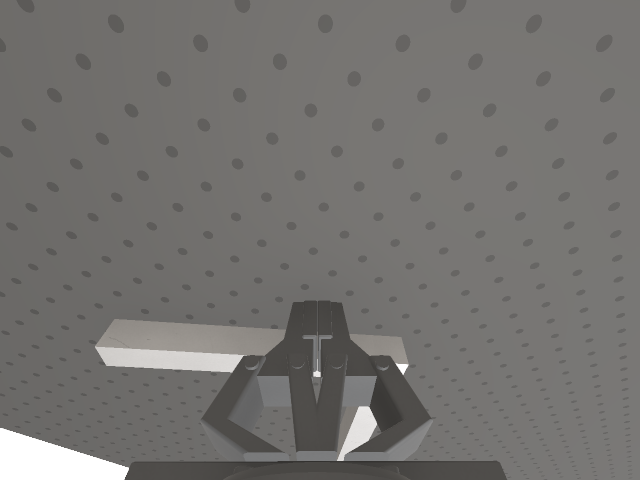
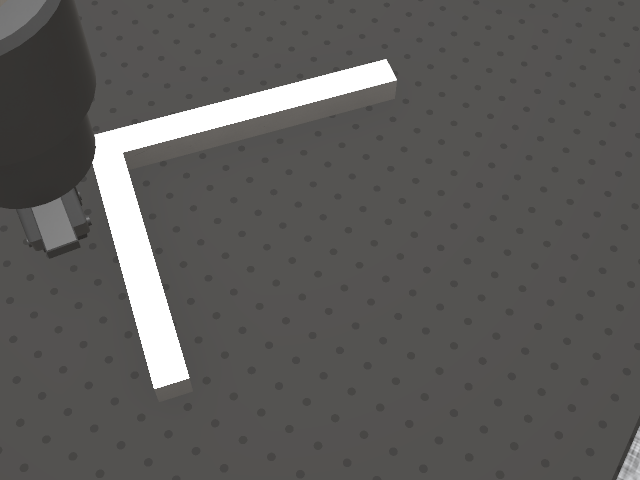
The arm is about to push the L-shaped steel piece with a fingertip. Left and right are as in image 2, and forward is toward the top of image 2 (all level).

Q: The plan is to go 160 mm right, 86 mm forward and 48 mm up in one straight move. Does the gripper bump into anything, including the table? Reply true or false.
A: true
